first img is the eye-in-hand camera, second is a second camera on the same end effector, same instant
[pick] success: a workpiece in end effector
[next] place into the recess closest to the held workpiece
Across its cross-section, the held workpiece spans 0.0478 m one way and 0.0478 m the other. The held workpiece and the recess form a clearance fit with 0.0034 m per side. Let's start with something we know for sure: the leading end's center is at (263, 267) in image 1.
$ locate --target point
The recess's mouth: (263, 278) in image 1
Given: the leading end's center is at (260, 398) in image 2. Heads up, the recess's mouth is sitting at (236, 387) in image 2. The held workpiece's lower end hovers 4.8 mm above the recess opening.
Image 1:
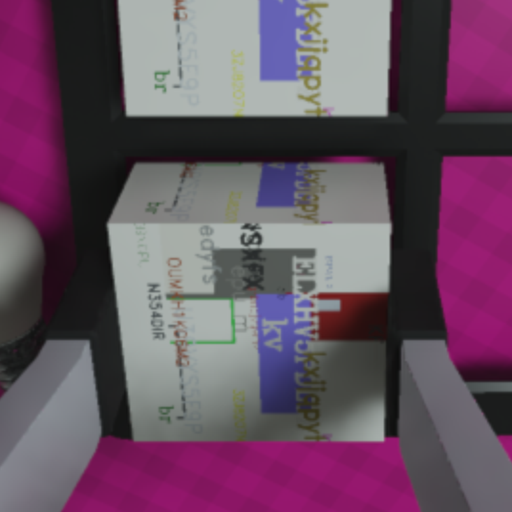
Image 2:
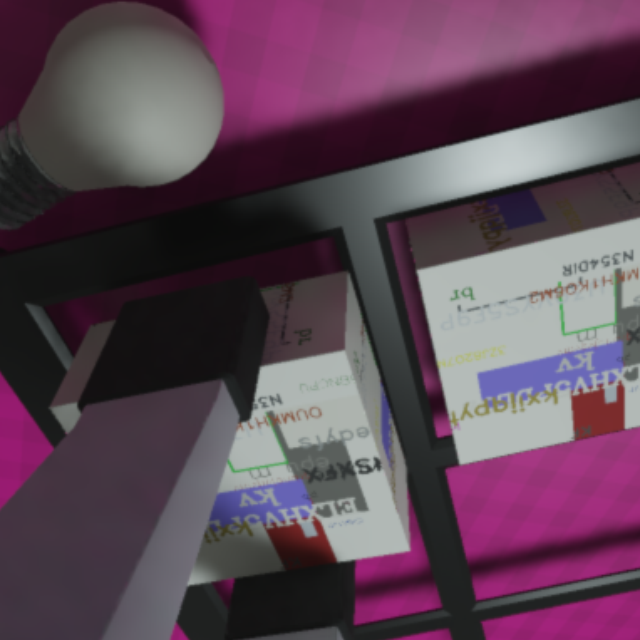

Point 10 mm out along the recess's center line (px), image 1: (261, 303)
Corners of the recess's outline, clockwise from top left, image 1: (124, 158), (396, 158), (388, 385), (141, 387)
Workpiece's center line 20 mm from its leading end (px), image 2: (247, 472)
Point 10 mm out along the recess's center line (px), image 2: (233, 421)
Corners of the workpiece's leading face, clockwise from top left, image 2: (91, 324), (348, 270), (405, 463), (191, 499)
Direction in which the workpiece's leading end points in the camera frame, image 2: [-0.01, -0.62, 0.78]
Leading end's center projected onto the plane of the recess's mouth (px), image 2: (261, 383)
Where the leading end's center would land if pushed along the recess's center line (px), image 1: (264, 256)

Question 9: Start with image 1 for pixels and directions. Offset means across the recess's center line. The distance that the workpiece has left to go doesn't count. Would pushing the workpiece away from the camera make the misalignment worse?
No

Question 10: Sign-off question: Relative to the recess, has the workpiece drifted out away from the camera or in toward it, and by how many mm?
In toward the camera, 5 mm

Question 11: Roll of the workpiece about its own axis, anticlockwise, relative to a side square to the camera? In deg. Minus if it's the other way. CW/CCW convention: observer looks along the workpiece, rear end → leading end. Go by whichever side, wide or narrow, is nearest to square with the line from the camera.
8

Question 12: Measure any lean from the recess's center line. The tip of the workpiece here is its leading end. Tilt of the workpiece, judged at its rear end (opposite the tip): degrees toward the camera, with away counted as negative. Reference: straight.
-4°

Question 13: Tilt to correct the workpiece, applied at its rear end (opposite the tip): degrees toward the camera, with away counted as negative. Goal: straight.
4°

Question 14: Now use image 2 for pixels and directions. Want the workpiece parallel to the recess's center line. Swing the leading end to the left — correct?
Yes

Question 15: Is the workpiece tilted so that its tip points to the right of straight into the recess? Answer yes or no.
yes
